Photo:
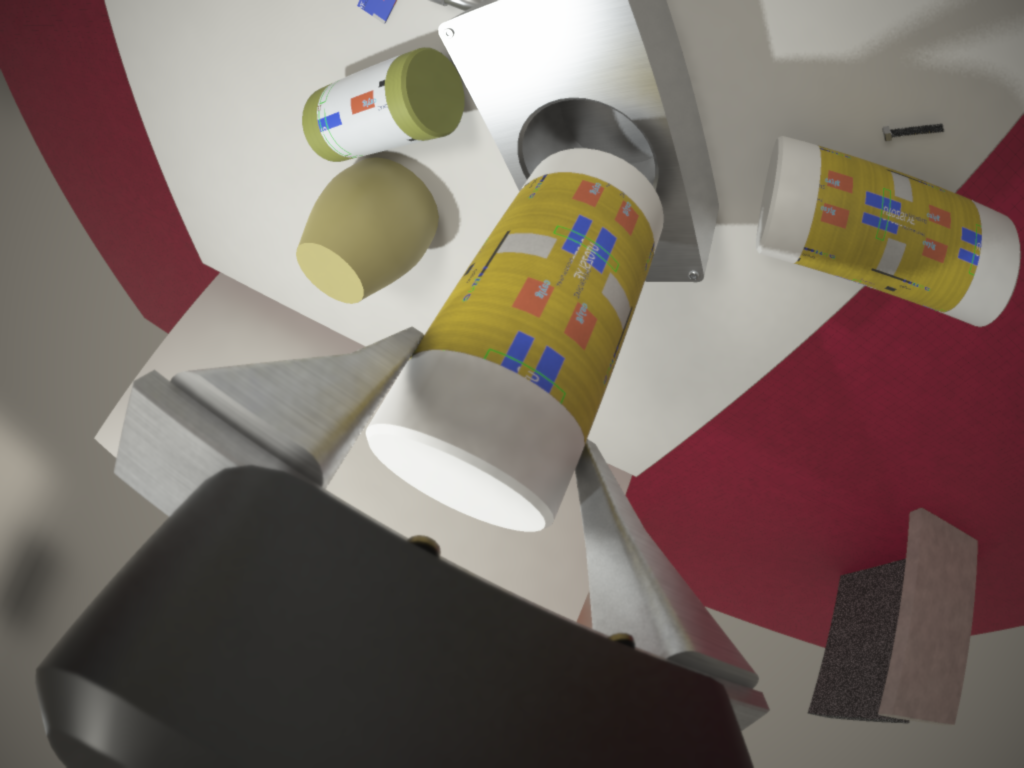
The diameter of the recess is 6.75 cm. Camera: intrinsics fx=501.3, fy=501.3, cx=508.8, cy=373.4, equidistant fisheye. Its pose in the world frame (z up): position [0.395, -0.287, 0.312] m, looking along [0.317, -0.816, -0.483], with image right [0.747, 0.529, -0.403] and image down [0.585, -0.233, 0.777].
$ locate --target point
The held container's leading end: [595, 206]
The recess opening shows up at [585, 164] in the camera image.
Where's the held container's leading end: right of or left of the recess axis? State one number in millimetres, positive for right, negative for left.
+13.8
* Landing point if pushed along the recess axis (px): [606, 184]
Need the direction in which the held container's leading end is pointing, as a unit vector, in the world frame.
[-0.01, 0.01, -1.00]
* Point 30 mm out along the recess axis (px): [565, 197]
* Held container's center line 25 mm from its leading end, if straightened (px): [578, 239]
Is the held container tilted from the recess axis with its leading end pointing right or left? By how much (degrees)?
0.6° left
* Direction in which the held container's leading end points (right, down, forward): [0.40, -0.79, 0.47]
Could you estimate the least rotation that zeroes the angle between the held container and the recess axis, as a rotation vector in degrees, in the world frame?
[-1, -1, 0]
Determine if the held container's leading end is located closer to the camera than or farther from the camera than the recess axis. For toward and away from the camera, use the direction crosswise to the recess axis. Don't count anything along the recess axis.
Farther
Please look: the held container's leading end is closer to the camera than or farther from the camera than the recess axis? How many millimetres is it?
4.5 mm farther
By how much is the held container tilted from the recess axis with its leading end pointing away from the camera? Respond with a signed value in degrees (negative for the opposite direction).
-0.9
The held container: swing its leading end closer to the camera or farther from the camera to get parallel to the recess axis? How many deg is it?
0.9° farther
